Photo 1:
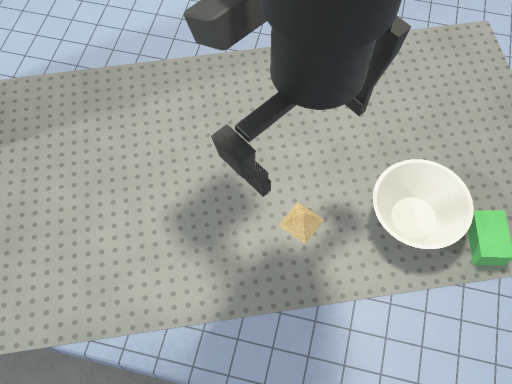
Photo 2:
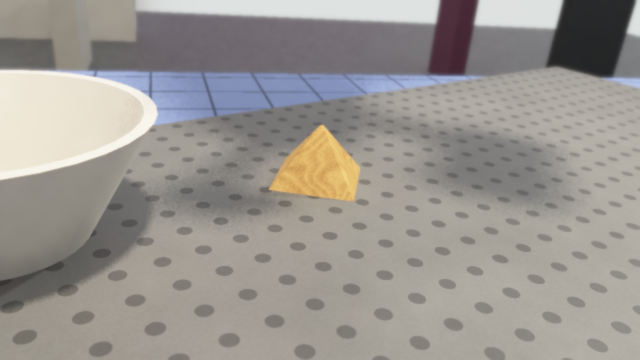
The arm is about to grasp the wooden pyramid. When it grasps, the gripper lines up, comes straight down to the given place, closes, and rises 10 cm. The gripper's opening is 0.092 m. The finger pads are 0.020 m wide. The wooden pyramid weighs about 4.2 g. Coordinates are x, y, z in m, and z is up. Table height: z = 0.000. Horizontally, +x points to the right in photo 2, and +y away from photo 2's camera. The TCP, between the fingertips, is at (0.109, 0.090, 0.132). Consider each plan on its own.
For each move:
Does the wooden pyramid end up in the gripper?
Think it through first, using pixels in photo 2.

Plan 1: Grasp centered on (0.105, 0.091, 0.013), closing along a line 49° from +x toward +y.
Open fingertips: (229, 182) and (395, 124)
Their height above the table: 0.013 m
Way in: clear.
The fingers overlap it by 0.008 m from their tips.
They meet a corner or a slope.
That's too steep for friction to hold.
Answer: No.

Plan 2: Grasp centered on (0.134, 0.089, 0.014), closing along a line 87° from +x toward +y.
Open fingertips: (421, 211) and (396, 114)
Their height above the table: 0.014 m
Way in: clear.
Between the pads: nothing. They close 0.016 m to the side of it.
Answer: No.
